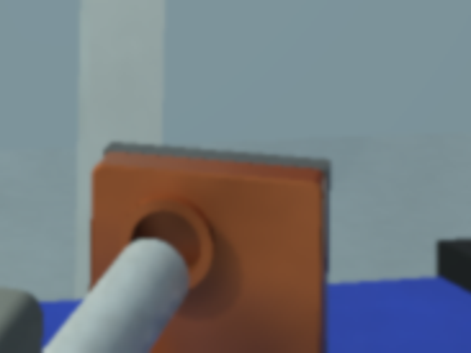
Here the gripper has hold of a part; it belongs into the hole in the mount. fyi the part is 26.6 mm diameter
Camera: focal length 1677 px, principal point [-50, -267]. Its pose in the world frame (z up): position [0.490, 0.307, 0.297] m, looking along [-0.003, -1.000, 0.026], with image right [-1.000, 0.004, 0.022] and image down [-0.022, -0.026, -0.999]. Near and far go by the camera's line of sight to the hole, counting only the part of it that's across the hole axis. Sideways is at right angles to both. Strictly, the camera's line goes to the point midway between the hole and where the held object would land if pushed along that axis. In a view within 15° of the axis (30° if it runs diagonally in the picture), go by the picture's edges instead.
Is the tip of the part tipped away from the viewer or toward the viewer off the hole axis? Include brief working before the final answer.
If it were straight, the part would be seen about 18° from end-on
It's seen about 26° from end-on
Its tail end leans 26 - 18 = 8° away from the viewer, so its tip points toward the viewer
=> Toward
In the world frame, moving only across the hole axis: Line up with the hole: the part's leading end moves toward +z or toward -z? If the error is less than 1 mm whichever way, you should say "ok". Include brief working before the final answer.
Move to the right ≈ -1.4 mm, along [-0.84, 0.25, -0.47]
Move away from the viewer ≈ 0.7 mm, along [0.46, -0.13, -0.88]
z: -1.4 × -0.47 + 0.7 × -0.88 = 0.0 mm
=> ok
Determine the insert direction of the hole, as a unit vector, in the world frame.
[-0.28, -0.96, 0.00]
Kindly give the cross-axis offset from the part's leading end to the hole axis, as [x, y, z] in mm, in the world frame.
[1.6, -0.5, 0.0]
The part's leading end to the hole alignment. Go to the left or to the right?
Left
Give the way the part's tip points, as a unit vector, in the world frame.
[-0.38, -0.92, 0.09]
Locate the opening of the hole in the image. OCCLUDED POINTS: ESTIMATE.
[165, 246]
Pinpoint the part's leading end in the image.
[153, 275]
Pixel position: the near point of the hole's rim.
[182, 216]
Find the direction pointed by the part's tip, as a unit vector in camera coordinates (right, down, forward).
[0.37, -0.06, 0.93]
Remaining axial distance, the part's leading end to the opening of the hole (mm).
Hard to tell from this far: roughly 0 to 57 mm. A closer look would help.
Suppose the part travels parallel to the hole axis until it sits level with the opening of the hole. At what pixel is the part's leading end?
[169, 247]
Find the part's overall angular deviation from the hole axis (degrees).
8
